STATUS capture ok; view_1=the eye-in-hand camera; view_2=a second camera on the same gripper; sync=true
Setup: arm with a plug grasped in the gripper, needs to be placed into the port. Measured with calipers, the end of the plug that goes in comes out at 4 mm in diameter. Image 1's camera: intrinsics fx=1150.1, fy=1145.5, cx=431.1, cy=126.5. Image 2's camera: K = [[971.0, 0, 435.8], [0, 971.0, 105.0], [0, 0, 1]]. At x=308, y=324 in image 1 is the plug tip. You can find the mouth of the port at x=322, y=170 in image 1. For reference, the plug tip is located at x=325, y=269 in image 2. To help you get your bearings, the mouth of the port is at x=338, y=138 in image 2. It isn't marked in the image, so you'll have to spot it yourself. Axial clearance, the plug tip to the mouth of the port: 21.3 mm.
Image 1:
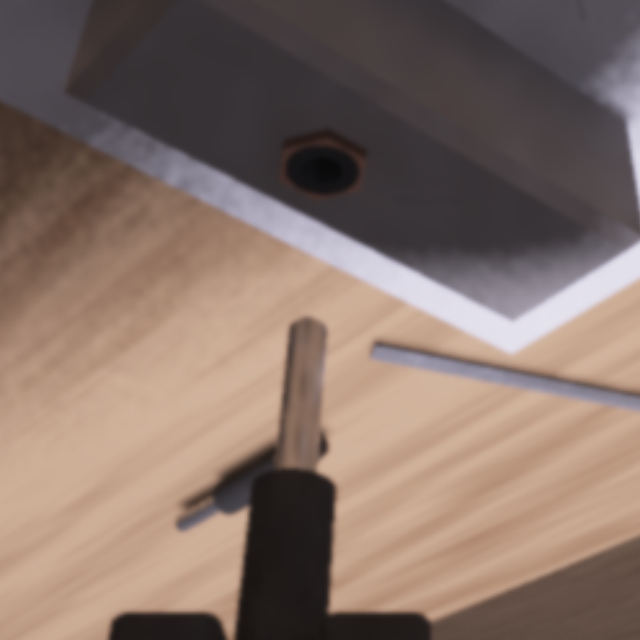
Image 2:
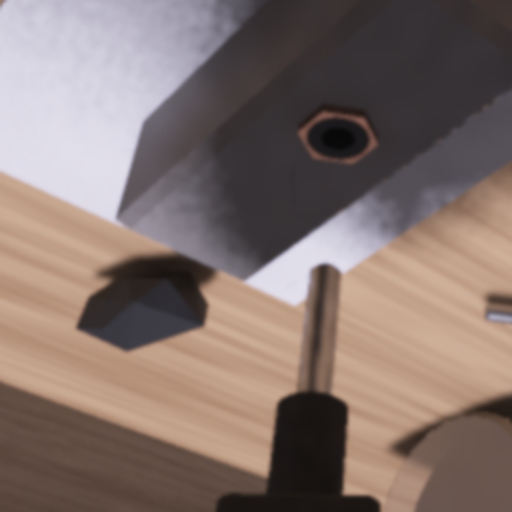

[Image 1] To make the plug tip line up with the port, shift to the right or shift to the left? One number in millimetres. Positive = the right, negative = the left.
0
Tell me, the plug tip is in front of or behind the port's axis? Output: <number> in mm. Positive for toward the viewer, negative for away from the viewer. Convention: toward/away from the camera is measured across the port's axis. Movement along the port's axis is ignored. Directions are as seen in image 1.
0
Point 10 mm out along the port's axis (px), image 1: x=316, y=238
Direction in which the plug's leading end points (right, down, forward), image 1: [0.00, -0.72, 0.69]
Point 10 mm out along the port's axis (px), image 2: x=332, y=196
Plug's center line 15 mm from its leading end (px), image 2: x=315, y=382
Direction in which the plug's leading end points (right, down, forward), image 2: [0.00, -0.72, 0.69]
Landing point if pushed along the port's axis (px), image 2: x=338, y=138
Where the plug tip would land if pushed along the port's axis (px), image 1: x=322, y=170
